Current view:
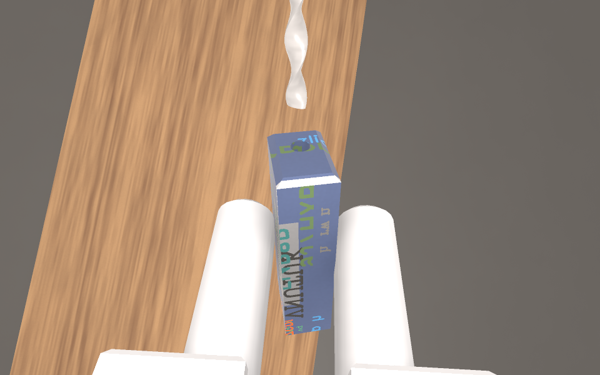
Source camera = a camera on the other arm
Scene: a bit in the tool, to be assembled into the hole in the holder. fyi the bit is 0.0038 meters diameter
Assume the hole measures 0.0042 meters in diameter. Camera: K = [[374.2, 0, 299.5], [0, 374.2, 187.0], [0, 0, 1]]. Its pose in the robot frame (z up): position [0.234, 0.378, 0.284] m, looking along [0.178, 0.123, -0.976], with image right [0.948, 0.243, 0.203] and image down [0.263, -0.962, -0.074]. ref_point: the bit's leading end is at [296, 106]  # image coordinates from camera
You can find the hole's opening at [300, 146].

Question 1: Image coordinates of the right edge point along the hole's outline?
[310, 146]
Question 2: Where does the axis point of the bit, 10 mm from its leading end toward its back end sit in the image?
[296, 48]
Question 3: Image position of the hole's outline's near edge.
[300, 151]
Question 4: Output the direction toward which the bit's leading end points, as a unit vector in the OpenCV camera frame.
[0.00, 0.80, 0.60]
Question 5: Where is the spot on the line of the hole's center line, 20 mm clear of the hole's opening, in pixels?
[299, 47]
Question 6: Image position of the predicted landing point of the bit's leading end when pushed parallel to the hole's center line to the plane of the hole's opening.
[297, 159]
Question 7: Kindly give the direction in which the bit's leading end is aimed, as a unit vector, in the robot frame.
[0.31, -0.70, -0.64]
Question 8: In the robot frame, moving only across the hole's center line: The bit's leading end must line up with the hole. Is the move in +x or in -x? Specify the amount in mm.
+x, 0.4 mm
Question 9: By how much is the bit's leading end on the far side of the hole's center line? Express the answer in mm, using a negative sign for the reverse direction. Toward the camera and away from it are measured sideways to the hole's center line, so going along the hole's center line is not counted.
-5.0
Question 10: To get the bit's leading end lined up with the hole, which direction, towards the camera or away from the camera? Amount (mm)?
away, 5.0 mm
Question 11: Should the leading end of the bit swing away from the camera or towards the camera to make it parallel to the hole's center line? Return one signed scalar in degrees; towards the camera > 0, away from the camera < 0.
-2
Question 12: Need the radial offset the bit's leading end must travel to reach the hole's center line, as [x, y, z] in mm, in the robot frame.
[0.4, 3.6, -3.5]
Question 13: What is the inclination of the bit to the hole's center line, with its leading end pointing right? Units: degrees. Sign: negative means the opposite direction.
-1
